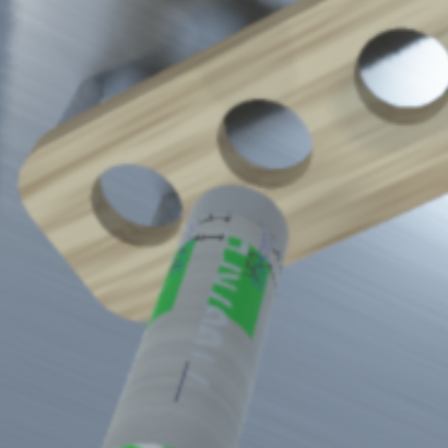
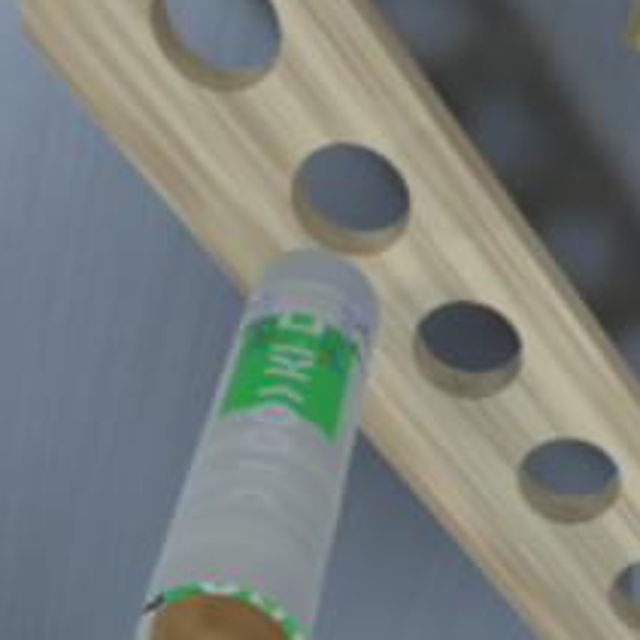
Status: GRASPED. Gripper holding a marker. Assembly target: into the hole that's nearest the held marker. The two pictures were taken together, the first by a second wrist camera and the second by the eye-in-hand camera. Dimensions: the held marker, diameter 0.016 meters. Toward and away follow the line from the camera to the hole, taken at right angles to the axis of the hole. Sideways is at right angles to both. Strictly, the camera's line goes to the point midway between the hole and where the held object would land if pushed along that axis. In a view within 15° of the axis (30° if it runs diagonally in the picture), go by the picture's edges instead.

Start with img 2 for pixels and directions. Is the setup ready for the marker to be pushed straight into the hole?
Yes. It's lined up and straight, so slide it straight in.
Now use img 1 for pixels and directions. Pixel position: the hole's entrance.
(264, 144)
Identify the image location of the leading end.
(239, 228)
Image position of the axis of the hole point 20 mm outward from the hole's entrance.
(248, 200)
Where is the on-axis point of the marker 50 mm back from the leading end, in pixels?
(181, 418)
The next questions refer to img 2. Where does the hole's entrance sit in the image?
(351, 201)
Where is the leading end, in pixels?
(317, 303)
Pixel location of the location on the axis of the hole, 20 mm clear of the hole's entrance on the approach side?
(329, 271)
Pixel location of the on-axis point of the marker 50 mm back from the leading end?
(249, 547)
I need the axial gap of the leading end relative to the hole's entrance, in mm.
28.5 mm
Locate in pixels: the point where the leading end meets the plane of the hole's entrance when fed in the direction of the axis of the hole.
(349, 200)
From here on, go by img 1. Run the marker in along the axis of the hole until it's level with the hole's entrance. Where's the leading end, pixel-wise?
(264, 146)
